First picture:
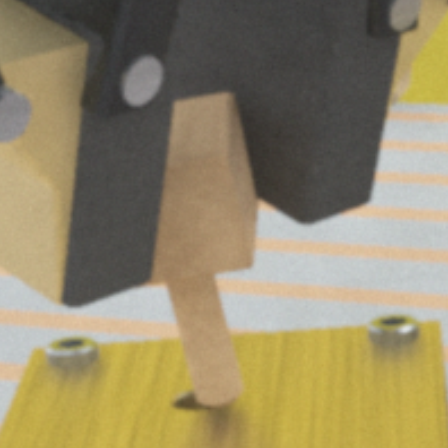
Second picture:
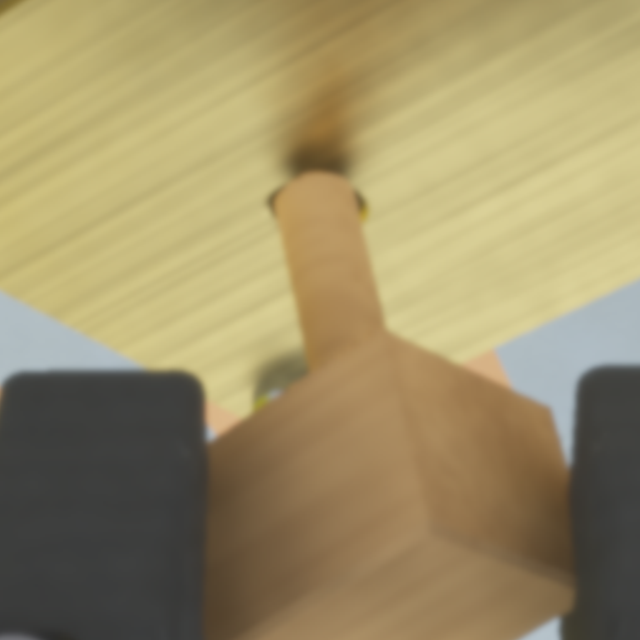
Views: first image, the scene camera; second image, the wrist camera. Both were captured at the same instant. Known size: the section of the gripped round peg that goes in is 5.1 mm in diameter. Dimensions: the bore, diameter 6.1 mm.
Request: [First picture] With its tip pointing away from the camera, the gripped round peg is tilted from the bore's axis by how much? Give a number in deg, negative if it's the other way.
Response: 8
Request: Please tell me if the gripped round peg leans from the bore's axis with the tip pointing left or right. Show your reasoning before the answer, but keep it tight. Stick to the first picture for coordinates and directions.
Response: Tip at (221, 399)
20 mm back along its center line: (177, 230)
If it were straight, that would be at (202, 217)
The difference has a component of 26.3 px left
At about 9.83 px/mm, that's 26.3 / 9.83 = 2.7 mm
Its tail end leans asin(2.7 / 20) = 8° that way, so its tip points right
Answer: right
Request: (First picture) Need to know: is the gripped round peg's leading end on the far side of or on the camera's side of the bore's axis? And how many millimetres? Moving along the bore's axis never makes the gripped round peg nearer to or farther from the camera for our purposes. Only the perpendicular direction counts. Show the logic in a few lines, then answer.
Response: The first picture: tip at (221, 399), bore at (201, 399)
The second picture: tip at (311, 188), bore at (316, 210)
Let g be the gap along the axis, d the offset away from the first picture's camera, and s the offset to the right in the first picture
s ≈ 2.2 mm
In the first picture it looks -0.3 mm out along the axis: 0.94 g + 0.33 d = -0.3
In the second picture it looks -0.3 mm across the axis (right is positive): -0.65 d - 0.76 s = -0.3
Solving: g = 0.4 mm, d = -2.1 mm
Answer: camera's side, 2.1 mm
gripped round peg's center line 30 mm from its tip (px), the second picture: (408, 615)
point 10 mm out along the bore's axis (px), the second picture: (313, 342)
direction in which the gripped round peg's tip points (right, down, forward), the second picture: [-0.26, -0.74, 0.62]
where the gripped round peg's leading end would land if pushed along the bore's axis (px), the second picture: (311, 182)
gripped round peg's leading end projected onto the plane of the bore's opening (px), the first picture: (222, 403)
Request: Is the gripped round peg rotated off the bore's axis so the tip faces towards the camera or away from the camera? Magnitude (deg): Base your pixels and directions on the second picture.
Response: away, 1 degree
